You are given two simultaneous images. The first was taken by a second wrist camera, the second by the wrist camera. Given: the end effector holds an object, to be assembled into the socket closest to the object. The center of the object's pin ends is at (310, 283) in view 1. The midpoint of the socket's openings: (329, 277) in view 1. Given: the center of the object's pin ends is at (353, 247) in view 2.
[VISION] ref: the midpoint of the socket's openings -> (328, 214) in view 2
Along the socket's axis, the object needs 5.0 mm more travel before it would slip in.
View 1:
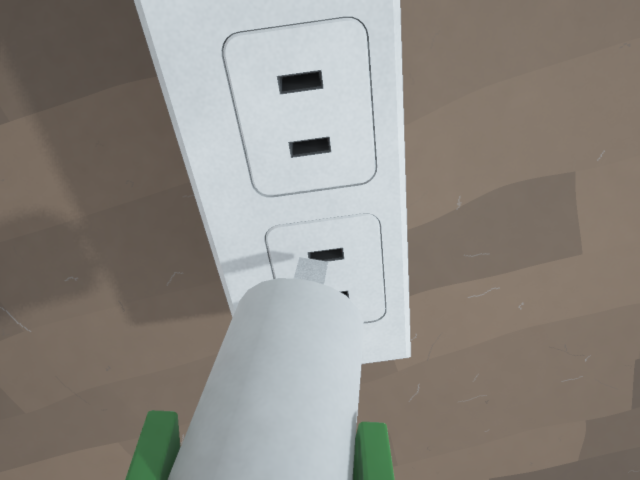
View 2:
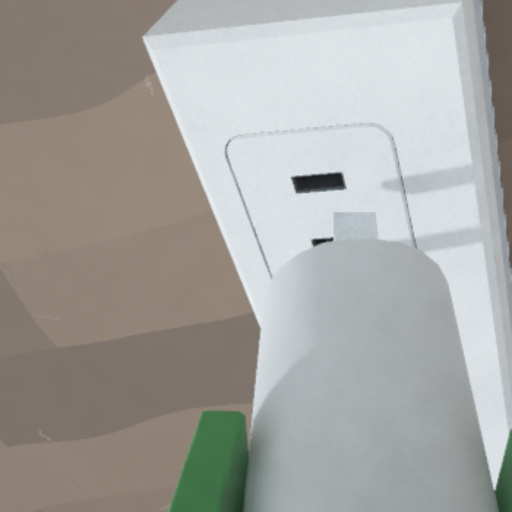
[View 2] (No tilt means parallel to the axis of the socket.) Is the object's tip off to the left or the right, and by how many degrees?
The left, 10°
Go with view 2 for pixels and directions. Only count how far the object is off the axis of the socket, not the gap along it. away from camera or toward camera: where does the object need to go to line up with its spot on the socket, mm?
toward camera, 1 mm
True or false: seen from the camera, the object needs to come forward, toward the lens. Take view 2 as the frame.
True
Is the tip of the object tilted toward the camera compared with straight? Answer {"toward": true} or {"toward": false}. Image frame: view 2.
{"toward": false}
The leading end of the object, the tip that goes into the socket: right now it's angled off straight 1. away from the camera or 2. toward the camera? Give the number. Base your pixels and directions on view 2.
1
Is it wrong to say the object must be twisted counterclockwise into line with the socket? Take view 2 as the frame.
No
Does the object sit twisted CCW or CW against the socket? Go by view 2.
It sits twisted 14° CW.
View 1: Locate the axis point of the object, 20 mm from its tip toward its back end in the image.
(295, 350)
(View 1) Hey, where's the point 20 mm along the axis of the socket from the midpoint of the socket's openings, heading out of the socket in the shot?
(336, 338)
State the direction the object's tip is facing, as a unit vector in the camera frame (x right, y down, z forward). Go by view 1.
[0.12, -0.57, 0.81]
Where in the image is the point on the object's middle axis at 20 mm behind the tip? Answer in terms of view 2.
(358, 342)
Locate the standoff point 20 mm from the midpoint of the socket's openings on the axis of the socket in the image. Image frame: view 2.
(302, 305)
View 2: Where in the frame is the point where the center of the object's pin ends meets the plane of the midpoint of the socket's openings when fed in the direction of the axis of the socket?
(357, 227)
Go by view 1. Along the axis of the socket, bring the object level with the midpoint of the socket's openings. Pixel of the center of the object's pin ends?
(310, 269)
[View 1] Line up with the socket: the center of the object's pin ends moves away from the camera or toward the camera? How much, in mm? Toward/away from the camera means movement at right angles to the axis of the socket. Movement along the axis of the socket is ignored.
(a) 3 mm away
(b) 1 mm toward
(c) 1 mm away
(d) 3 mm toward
a
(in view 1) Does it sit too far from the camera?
No.
